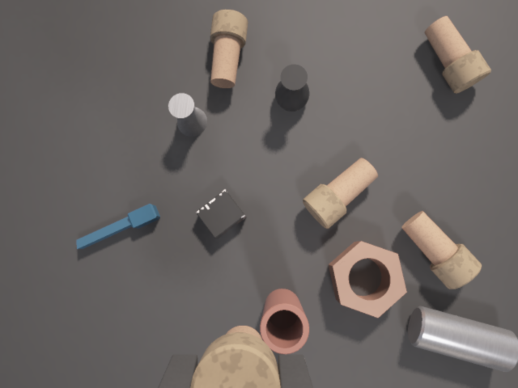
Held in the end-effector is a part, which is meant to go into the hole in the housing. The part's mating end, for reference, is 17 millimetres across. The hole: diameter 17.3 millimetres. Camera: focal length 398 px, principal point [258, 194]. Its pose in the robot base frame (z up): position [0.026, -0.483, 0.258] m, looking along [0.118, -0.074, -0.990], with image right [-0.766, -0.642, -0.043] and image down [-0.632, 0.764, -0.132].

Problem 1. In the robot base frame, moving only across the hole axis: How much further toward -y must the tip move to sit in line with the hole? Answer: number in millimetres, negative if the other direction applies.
10.2
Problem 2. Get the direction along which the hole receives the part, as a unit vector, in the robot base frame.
[0.00, 0.00, -1.00]
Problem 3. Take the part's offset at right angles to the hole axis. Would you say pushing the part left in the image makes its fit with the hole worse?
Yes
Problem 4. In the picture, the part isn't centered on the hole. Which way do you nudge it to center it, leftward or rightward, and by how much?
Rightward, 16.4 mm
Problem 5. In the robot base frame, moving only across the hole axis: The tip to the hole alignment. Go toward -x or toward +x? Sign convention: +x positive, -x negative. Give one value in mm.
-12.9
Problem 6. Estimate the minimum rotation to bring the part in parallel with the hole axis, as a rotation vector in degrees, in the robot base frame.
[-1, 2, 0]
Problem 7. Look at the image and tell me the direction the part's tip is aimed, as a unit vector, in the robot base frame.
[0.04, 0.02, -1.00]
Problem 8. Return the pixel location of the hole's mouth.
[284, 328]
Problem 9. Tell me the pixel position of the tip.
[242, 347]
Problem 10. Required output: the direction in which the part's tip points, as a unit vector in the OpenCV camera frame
[0.00, 0.12, 0.99]
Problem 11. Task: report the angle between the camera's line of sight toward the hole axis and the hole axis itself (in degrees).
11°
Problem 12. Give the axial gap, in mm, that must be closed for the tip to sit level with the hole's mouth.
Hard to tell when looking along the axis: about 20 to 40 mm. A look from the side would settle it.
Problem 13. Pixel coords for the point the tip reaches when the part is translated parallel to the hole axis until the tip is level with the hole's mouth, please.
[249, 327]
